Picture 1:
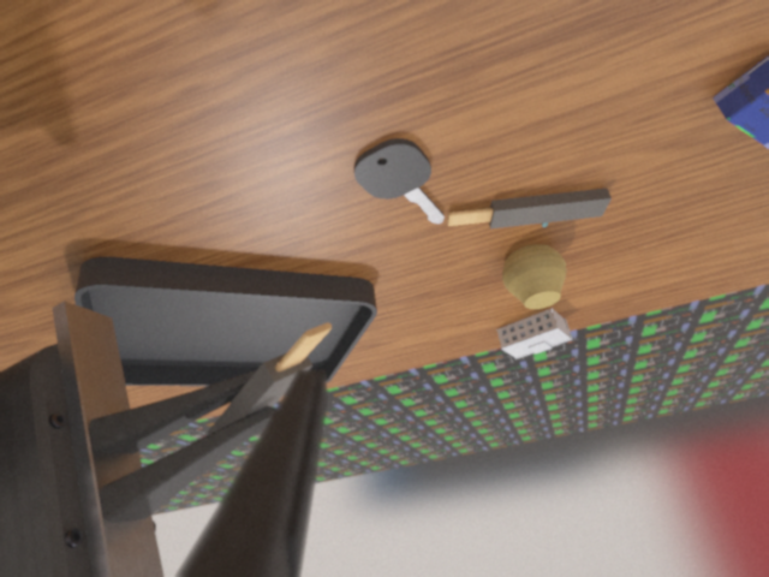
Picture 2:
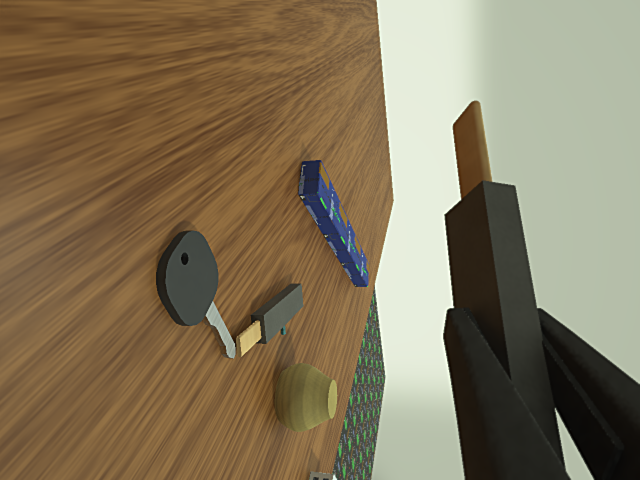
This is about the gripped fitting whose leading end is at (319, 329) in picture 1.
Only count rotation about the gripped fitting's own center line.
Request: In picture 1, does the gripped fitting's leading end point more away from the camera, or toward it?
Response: toward
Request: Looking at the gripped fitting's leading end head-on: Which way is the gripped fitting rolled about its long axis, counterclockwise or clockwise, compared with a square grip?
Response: counterclockwise
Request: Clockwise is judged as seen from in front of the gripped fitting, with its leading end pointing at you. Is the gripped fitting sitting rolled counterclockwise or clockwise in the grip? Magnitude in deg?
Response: counterclockwise, 13°
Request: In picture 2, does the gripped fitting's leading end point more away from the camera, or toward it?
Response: away
